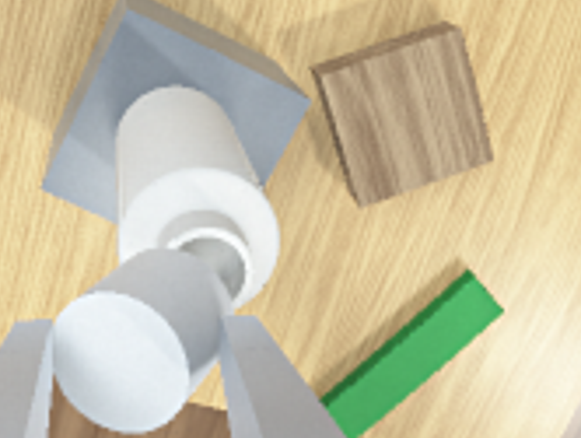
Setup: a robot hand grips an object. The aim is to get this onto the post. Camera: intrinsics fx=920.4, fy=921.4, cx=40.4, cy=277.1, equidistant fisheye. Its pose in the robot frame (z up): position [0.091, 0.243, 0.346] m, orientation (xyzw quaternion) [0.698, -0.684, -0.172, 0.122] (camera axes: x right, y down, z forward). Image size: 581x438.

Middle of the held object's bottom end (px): [170, 312]
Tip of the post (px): [205, 274]
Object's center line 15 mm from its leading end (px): [138, 343]
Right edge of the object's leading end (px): [234, 310]
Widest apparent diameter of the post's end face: 95 px
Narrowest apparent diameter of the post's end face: 87 px
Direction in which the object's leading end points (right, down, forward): [0.49, -0.33, 0.81]
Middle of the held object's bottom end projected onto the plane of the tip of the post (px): [164, 265]
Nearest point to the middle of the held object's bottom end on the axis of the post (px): [216, 322]
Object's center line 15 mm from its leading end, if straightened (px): [175, 350]

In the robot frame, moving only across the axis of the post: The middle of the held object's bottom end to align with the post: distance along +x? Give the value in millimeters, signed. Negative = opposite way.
-1.8

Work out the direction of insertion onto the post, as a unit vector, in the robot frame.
[0.00, 0.00, -1.00]

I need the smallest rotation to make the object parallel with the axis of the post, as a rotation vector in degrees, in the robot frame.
[25, -1, 0]

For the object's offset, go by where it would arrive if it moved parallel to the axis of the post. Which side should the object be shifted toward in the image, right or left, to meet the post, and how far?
Right, 8.2 mm

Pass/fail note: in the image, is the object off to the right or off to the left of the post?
Off to the left

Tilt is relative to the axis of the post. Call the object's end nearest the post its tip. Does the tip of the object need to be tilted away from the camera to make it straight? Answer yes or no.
no

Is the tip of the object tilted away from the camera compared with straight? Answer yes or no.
yes

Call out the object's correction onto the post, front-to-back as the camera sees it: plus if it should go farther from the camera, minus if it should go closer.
+3.7 mm

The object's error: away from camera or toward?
Toward the camera.
